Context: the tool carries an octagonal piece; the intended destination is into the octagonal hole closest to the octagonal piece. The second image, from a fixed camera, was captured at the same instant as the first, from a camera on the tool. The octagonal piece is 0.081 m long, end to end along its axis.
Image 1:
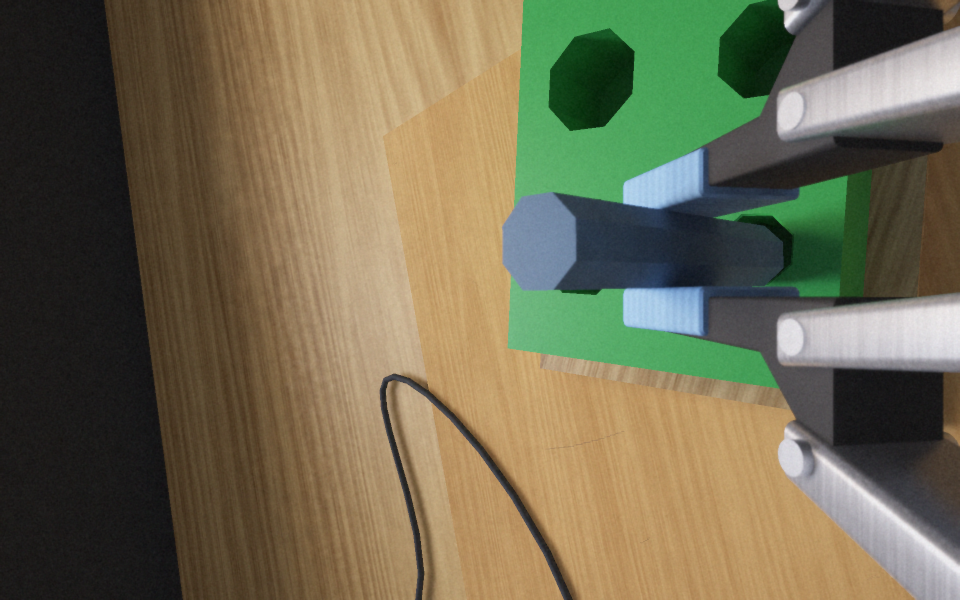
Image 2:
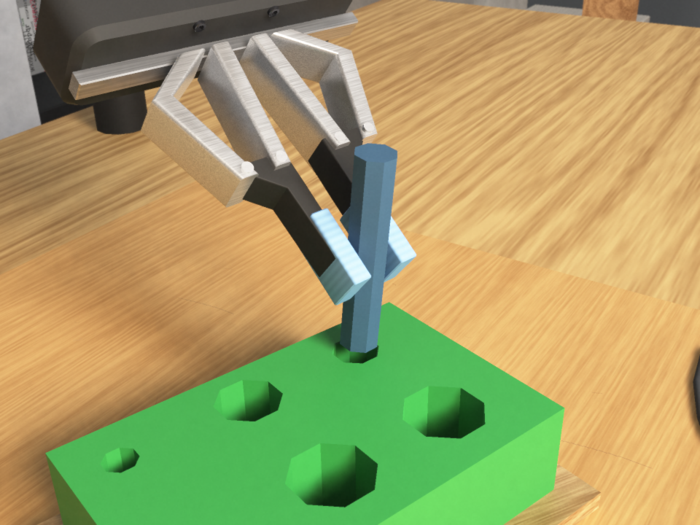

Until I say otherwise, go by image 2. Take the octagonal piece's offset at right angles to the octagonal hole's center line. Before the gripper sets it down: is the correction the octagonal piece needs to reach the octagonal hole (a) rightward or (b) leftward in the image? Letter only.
b
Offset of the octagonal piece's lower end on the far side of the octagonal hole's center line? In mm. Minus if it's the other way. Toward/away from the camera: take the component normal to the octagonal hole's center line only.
1.6
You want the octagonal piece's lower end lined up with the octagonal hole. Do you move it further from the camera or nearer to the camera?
nearer
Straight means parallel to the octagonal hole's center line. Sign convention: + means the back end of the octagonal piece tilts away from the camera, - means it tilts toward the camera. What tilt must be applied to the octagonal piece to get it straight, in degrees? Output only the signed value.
+4
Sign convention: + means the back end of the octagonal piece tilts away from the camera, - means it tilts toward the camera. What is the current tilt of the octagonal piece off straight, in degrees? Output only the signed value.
-4
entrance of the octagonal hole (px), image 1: [754, 249]
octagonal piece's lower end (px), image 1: [751, 256]
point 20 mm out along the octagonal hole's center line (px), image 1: [729, 244]
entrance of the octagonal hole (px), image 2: [355, 349]
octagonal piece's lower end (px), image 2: [358, 340]
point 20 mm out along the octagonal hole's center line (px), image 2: [354, 306]
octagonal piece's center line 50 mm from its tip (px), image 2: [368, 231]
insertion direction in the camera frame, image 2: [0.01, 0.88, 0.48]
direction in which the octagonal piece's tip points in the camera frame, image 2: [-0.07, 0.84, 0.55]
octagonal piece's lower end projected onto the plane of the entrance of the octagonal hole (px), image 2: [358, 347]
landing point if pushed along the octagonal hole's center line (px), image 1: [755, 257]
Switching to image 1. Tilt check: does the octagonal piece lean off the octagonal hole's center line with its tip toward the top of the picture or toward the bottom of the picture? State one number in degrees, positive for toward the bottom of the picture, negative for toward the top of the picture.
-2
